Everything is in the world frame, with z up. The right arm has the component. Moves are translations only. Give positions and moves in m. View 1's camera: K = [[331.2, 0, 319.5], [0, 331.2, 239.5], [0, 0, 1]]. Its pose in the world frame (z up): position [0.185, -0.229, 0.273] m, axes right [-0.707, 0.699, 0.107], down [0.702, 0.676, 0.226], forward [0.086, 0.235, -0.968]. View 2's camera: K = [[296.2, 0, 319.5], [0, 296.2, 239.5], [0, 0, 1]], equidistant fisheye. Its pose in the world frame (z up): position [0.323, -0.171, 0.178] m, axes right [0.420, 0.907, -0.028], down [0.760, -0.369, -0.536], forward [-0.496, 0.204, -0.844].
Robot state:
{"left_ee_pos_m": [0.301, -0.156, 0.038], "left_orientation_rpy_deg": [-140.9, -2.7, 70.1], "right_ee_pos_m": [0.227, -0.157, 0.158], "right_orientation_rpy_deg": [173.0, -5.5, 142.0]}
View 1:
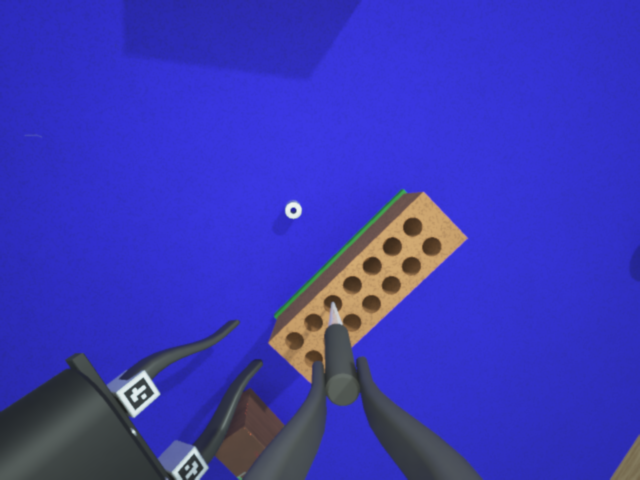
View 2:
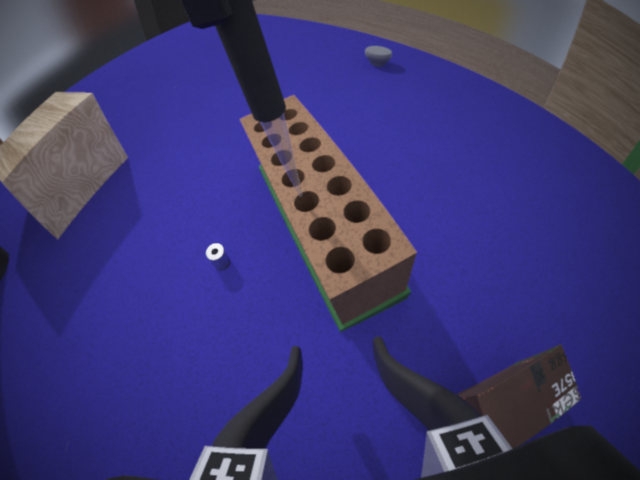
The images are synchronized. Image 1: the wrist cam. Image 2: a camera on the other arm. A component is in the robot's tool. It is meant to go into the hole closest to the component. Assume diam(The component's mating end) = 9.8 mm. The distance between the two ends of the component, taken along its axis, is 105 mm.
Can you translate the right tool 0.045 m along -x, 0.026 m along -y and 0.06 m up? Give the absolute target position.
[0.182, -0.183, 0.218]

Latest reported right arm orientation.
[173.0, -5.5, 142.0]
